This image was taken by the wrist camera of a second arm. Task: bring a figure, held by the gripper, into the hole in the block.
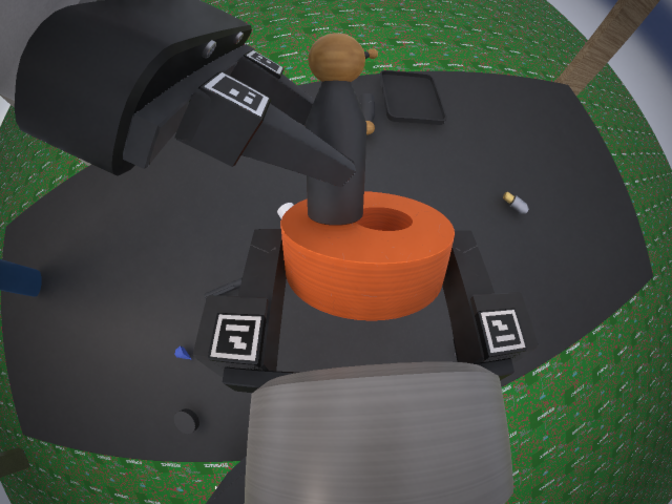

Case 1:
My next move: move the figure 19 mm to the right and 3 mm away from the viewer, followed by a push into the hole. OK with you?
Yes. It's already straight, so go ahead.

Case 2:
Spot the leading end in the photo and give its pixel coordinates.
(335, 214)

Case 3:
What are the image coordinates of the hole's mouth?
(382, 217)

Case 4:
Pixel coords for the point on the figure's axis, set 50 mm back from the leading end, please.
(336, 85)

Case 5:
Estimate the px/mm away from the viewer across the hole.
1.0

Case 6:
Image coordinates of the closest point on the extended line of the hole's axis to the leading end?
(382, 214)

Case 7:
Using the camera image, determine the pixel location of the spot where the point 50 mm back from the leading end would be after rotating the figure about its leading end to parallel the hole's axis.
(336, 85)

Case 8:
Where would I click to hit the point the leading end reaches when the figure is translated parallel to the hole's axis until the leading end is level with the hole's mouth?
(335, 218)
